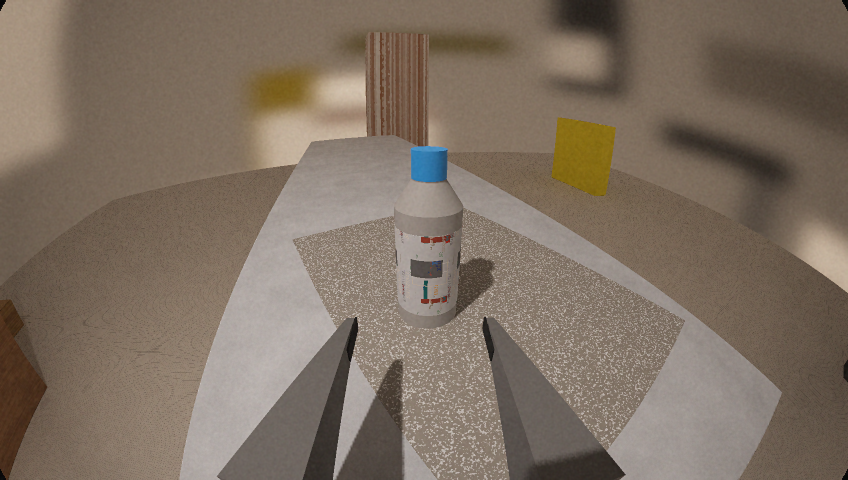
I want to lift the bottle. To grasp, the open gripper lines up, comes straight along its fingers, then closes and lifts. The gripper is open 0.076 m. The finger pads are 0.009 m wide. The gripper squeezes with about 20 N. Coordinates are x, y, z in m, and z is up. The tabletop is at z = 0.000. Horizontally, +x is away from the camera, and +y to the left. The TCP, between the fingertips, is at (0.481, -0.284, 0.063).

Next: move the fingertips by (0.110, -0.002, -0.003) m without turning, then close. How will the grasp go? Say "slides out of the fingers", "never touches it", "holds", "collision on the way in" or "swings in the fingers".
holds
